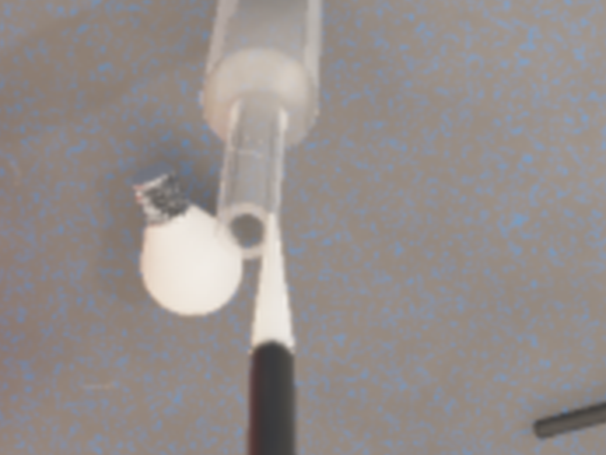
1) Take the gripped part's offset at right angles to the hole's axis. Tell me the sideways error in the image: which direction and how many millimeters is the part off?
Right, 4 mm
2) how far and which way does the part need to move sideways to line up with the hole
4 mm left
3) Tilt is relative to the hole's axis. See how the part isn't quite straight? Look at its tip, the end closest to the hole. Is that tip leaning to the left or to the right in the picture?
Left
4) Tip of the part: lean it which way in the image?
Right
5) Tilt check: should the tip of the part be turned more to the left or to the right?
right
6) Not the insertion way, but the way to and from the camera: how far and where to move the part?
10 mm farther from the camera
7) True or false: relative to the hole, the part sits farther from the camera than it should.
False
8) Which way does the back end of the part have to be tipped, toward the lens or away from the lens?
Away from the lens
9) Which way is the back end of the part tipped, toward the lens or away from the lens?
Toward the lens
